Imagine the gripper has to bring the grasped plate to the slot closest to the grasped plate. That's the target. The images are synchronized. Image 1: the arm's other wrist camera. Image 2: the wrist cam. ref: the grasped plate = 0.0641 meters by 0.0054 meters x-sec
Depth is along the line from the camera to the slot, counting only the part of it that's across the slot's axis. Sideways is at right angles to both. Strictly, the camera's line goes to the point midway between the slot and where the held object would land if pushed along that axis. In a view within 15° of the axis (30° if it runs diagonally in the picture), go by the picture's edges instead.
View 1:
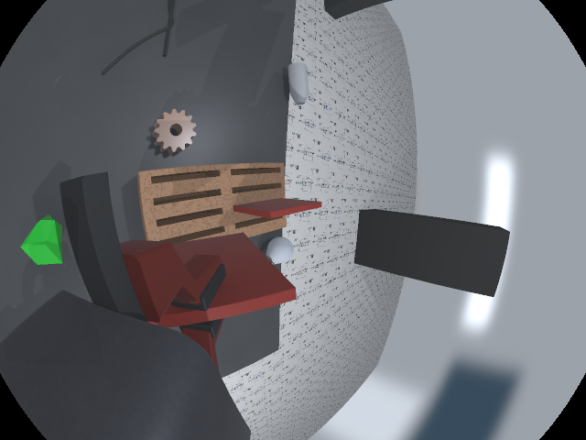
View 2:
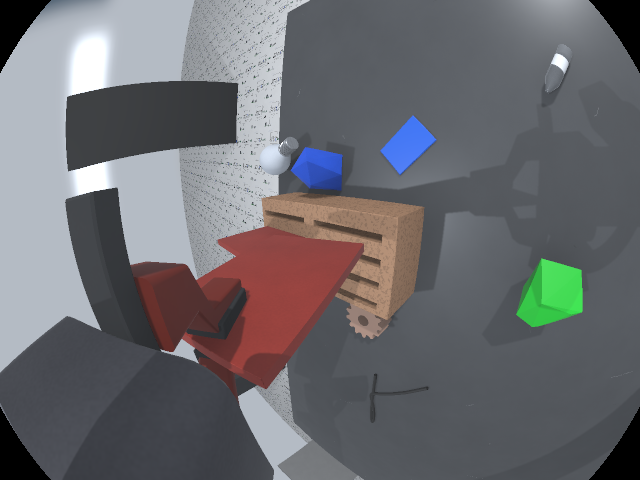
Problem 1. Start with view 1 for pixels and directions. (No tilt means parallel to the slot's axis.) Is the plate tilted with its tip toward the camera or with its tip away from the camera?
It's tilted 16° with its tip away from the camera.

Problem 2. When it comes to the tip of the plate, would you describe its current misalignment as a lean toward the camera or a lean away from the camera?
Away

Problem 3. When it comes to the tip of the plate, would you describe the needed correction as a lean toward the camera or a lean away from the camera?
Toward

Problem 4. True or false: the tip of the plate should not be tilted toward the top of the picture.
True

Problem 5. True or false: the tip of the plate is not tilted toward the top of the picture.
False

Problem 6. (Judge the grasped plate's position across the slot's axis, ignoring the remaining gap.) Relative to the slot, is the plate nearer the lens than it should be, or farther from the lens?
Nearer
